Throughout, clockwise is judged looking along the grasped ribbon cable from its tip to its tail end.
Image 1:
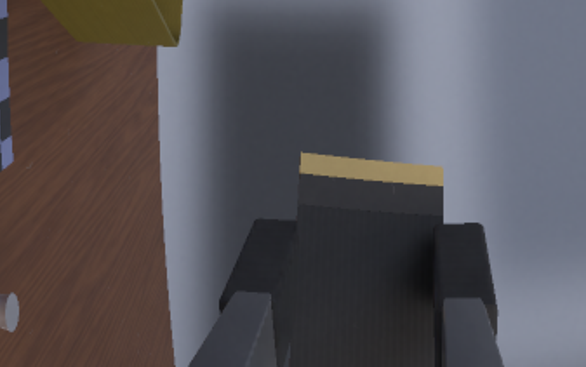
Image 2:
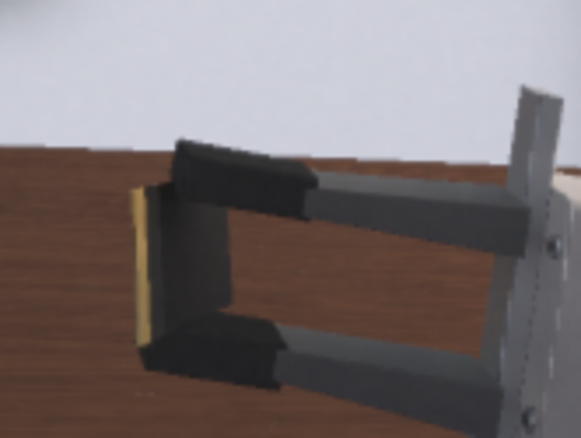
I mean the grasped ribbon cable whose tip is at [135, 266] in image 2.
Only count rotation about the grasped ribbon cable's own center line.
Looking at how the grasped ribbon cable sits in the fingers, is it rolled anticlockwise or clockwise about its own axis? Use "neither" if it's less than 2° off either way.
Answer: anticlockwise
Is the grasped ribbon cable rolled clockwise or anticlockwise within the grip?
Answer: anticlockwise
